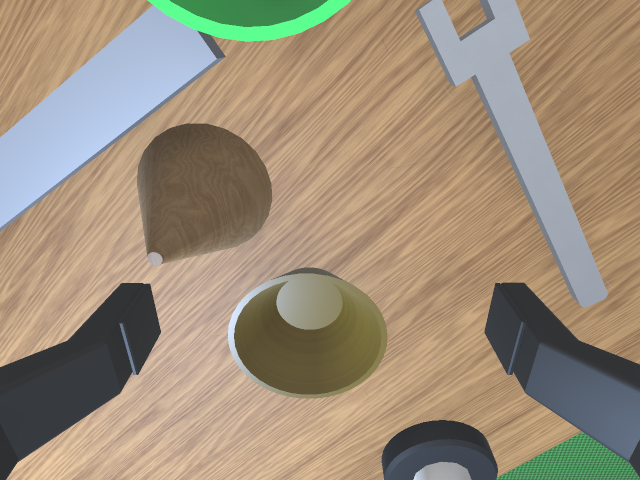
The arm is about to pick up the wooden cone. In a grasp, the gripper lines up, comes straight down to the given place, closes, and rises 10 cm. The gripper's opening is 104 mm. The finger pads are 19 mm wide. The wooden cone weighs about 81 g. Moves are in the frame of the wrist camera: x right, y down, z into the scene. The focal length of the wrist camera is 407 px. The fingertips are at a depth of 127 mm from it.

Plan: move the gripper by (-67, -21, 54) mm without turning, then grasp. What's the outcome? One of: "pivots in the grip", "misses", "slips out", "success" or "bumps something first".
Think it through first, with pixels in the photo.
Open fingertips: (53, 240) and (287, 240)
Their height above the table: 62 mm
Way in: clear.
The fingers overlap it by 18 mm from their tips.
Width at the pads: 21 mm
Once gripped, the pads press on it about 25° from head-on.
Weight: about 81 g
Center of mass: (194, 205), 0 mm horizontally from the middle of where it's gripped
The pads can hold that.
Answer: success

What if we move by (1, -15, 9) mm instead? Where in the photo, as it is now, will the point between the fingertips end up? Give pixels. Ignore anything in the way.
(326, 258)

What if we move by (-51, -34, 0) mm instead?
(157, 199)
